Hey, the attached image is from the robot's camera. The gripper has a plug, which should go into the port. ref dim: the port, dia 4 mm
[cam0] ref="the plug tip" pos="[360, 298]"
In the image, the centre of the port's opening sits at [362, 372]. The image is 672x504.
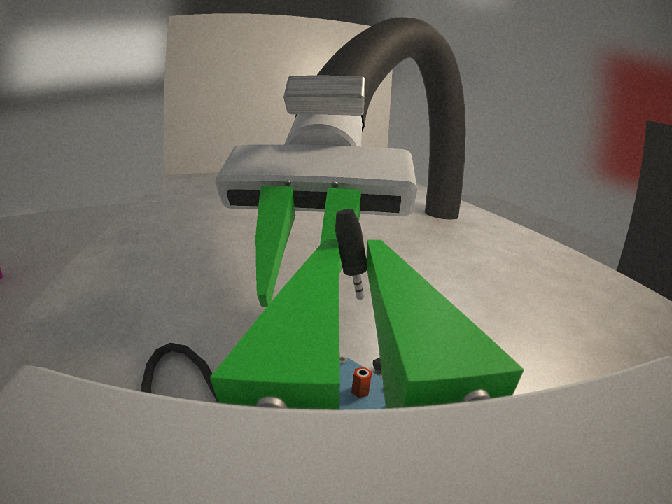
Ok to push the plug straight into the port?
Not yet. Tilt the plug's top 13° right and 2° farther from the camera, pivoting on its bottom. Shift the plug 4.9 mm right and 4.2 mm closer to the camera. Then slide it straight in.
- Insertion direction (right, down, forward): [-0.05, 0.93, 0.36]
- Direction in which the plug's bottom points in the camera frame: [0.18, 0.91, 0.36]
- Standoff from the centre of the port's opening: 39.1 mm
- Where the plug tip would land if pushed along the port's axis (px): [353, 366]
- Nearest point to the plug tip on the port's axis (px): [371, 304]
